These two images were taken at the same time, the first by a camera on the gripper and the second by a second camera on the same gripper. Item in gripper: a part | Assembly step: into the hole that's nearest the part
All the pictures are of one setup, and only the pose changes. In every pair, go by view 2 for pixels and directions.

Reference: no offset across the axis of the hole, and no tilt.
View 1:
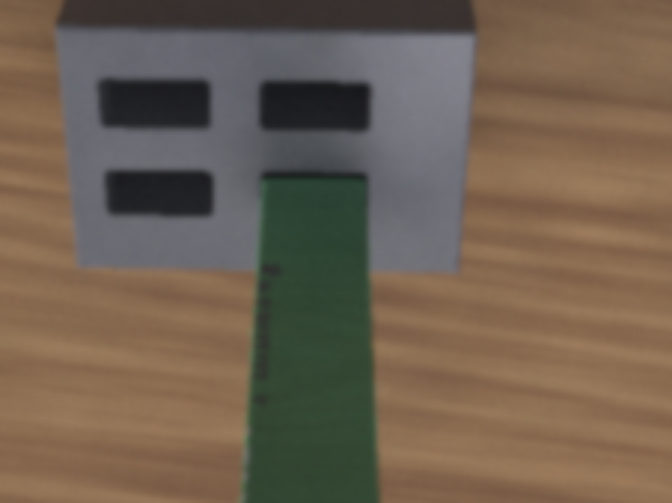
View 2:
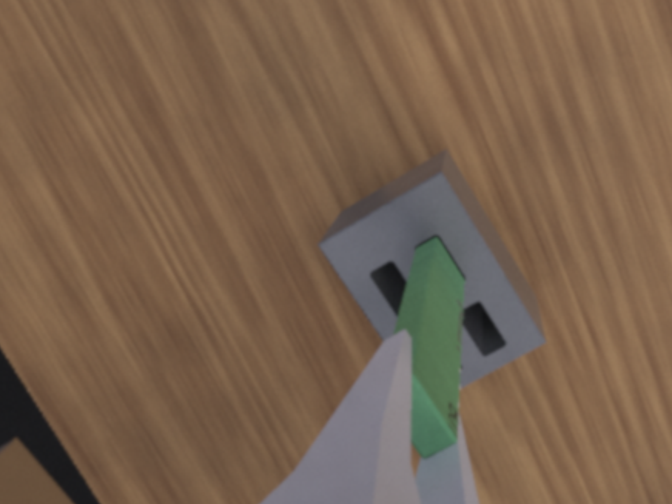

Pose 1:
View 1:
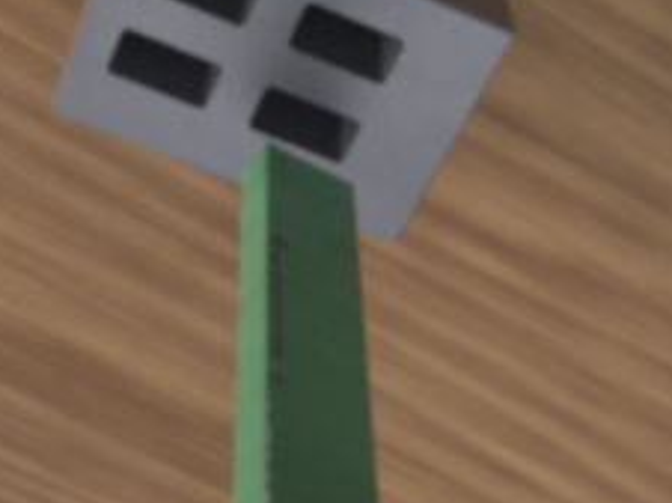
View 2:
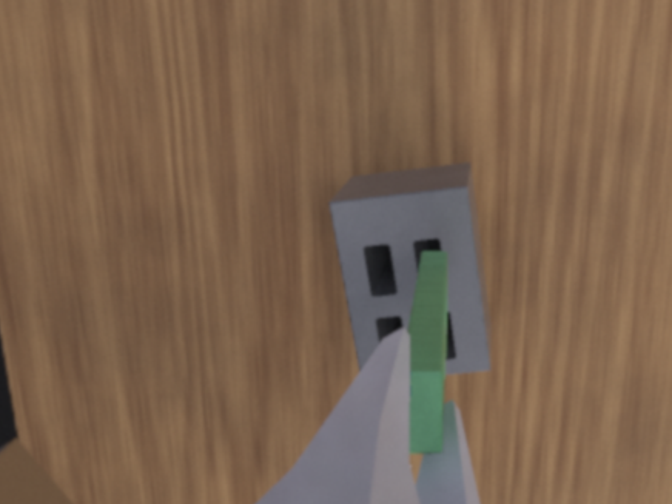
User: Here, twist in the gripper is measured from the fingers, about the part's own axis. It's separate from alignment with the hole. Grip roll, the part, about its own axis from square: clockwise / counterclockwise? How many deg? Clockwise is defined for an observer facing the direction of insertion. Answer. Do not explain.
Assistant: 31° clockwise

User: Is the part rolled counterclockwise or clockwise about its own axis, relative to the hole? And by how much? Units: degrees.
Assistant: 8° clockwise

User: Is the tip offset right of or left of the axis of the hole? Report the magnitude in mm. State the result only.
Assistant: 2.1 mm right

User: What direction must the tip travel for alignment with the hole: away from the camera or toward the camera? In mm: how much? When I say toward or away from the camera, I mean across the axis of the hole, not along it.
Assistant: 0.9 mm away
